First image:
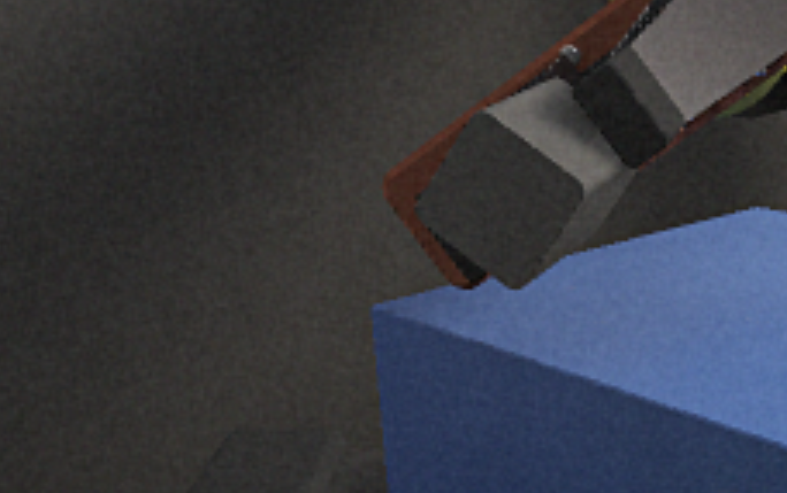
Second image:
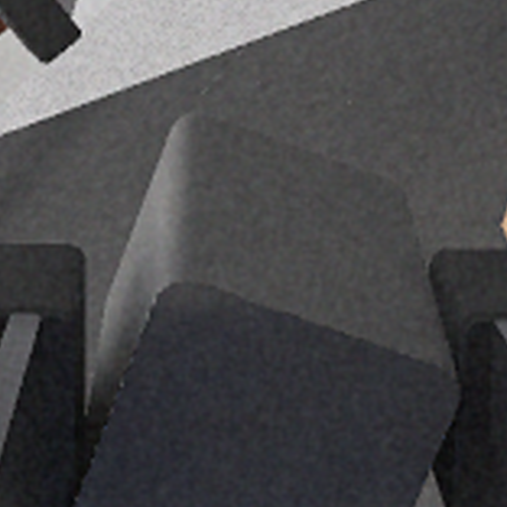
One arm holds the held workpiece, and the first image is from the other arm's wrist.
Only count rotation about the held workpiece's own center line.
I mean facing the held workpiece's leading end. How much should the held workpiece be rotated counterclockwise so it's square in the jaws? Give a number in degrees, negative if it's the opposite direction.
-19
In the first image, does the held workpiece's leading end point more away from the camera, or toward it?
toward
